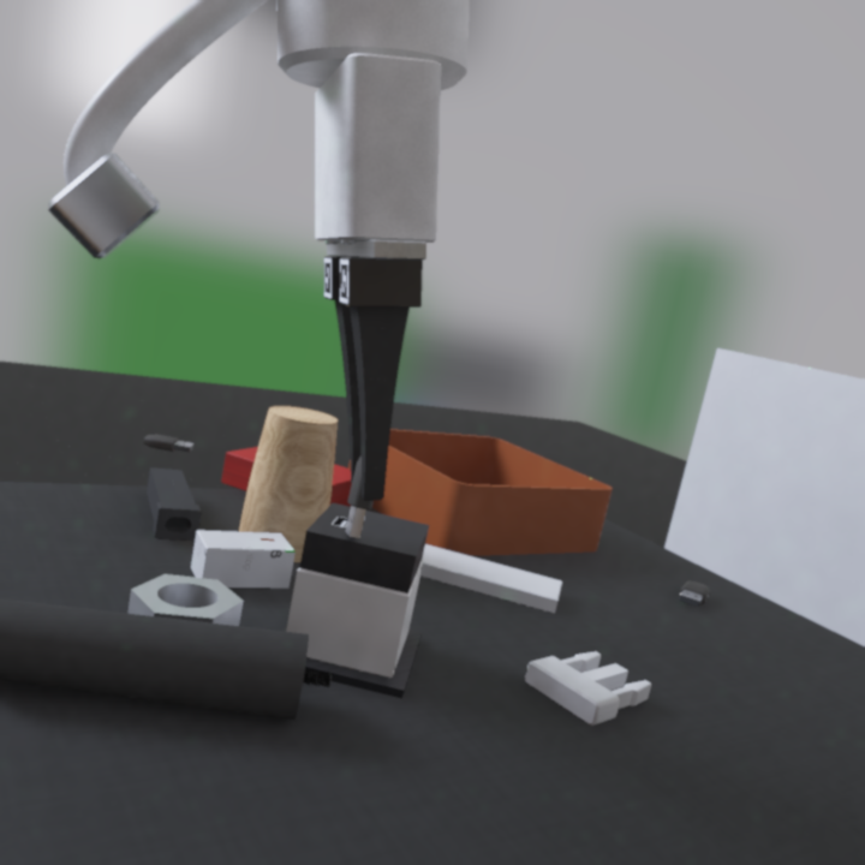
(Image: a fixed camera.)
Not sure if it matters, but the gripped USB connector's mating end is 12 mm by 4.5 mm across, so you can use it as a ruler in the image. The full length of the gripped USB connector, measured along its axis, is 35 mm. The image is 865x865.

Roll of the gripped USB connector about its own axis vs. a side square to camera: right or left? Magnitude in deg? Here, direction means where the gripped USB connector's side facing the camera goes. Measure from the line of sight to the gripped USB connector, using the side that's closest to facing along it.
10° right
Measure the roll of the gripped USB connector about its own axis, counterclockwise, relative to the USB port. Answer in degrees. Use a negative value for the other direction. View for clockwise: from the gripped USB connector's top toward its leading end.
18
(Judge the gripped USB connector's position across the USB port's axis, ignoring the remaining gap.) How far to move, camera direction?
19 mm away from the camera.
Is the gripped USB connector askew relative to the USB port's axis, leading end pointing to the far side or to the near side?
Near side
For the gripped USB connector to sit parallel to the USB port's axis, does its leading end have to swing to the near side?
No
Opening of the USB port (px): (341, 521)
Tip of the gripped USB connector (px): (352, 535)
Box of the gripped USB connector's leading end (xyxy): [345, 531, 359, 538]
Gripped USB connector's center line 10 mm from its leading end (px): (358, 511)
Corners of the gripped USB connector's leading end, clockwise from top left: (345, 531), (355, 533), (359, 538), (348, 536)
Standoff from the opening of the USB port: 1 mm
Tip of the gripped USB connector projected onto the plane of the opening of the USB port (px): (351, 538)
